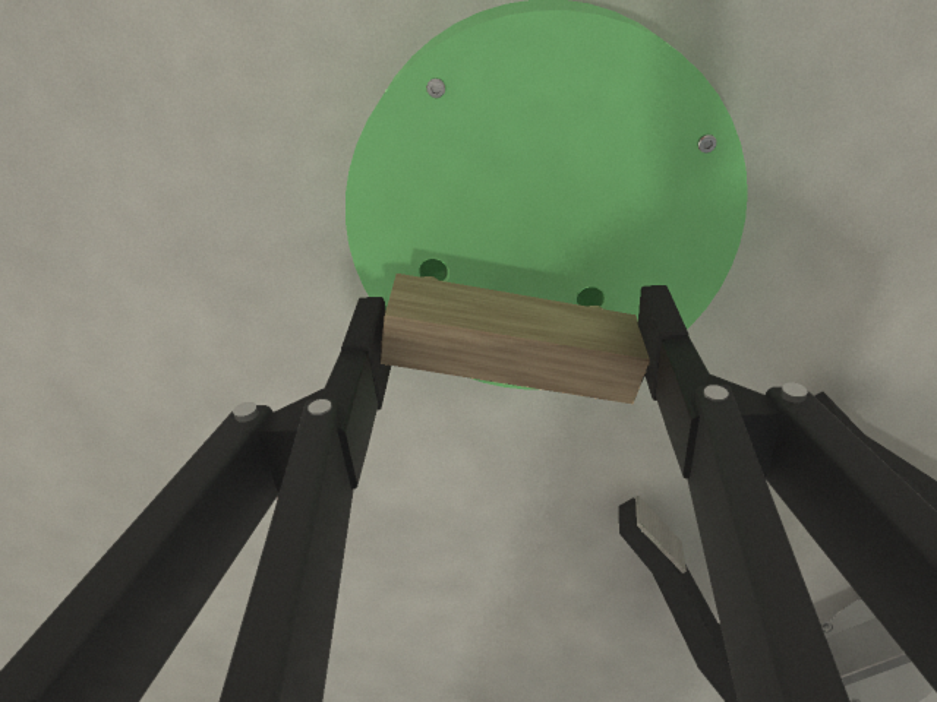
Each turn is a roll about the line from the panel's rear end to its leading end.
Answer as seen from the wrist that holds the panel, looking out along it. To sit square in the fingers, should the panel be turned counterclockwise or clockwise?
counterclockwise
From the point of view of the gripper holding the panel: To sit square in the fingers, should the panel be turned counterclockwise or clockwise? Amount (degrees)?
13.9° counterclockwise
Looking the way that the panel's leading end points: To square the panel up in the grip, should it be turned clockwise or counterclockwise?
counterclockwise
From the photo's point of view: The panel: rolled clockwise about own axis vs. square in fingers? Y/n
yes
